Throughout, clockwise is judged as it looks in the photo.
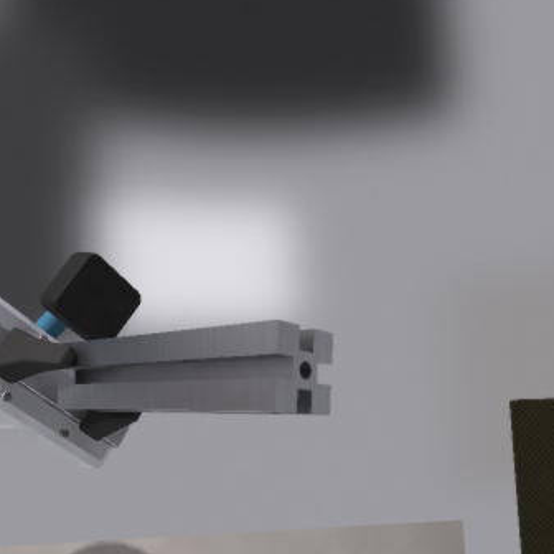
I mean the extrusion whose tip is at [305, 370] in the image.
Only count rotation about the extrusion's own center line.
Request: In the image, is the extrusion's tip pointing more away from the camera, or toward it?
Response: toward
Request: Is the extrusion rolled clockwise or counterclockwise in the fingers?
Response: counterclockwise
